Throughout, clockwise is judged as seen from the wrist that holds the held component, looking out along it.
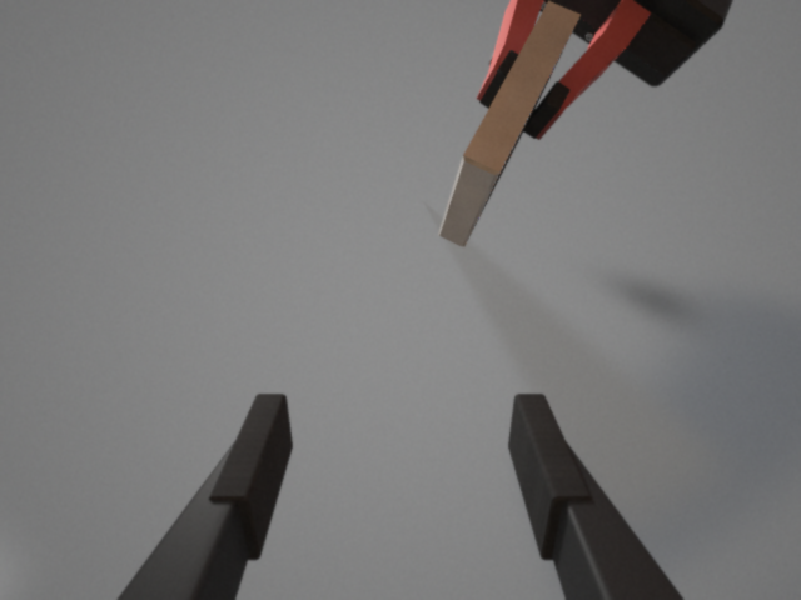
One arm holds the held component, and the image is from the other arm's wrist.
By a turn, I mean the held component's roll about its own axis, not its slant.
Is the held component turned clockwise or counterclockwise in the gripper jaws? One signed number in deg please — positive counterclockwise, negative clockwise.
-9
